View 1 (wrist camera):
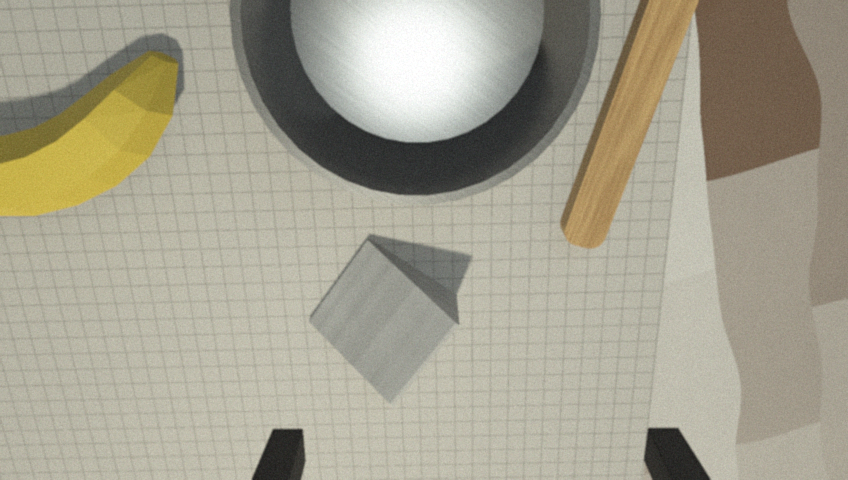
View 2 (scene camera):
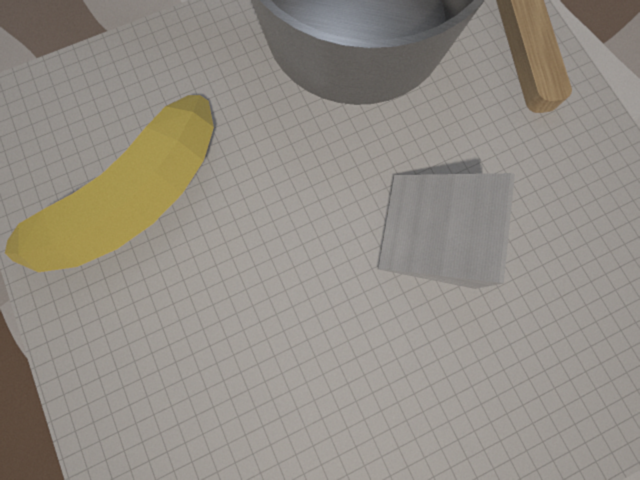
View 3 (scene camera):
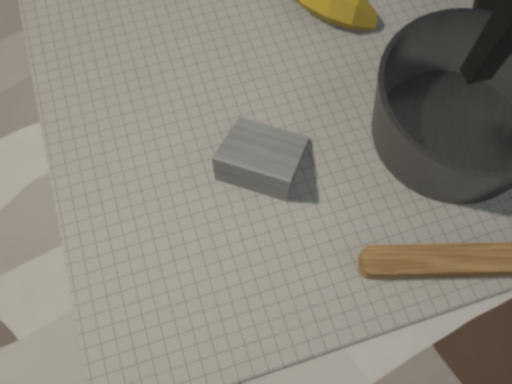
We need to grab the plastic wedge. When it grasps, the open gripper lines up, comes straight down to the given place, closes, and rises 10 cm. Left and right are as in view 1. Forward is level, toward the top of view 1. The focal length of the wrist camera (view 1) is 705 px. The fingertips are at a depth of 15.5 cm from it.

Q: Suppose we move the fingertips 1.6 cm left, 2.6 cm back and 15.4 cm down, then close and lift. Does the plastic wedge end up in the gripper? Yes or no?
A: No

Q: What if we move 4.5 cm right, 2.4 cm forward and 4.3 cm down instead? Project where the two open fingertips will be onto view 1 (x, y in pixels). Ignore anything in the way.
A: (496, 268) and (780, 267)

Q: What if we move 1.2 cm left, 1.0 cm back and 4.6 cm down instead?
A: (290, 370) and (552, 369)
